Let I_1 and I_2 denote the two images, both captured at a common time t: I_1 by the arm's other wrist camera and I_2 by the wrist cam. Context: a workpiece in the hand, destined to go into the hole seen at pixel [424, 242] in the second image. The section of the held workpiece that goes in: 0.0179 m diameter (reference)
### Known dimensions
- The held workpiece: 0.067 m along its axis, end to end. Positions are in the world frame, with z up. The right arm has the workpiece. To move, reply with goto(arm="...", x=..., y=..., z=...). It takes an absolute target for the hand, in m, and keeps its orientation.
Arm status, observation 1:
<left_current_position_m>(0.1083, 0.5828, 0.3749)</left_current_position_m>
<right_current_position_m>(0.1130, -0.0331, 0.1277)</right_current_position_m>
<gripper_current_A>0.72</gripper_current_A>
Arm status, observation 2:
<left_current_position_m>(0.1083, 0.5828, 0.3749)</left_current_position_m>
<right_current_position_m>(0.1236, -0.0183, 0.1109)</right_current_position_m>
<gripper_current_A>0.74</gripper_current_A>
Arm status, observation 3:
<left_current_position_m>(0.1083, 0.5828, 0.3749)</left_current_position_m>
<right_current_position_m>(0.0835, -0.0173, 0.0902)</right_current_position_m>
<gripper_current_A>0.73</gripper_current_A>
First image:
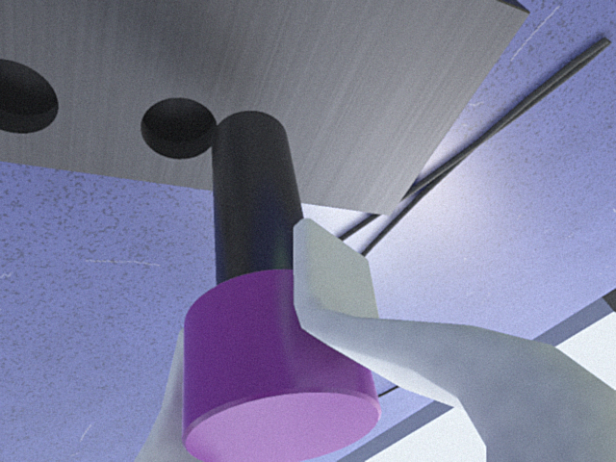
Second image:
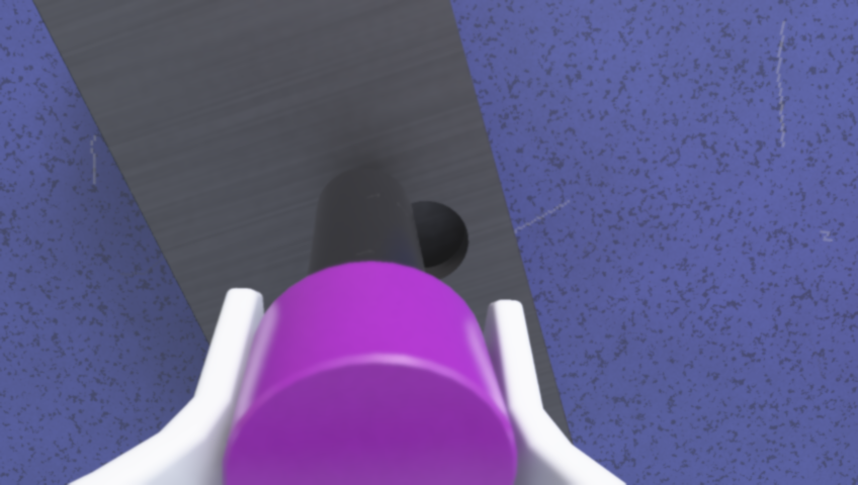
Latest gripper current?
0.73 A
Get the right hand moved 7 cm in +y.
goto(arm="right", x=0.0835, y=0.0527, z=0.0902)
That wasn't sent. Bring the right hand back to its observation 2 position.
goto(arm="right", x=0.1236, y=-0.0183, z=0.1109)
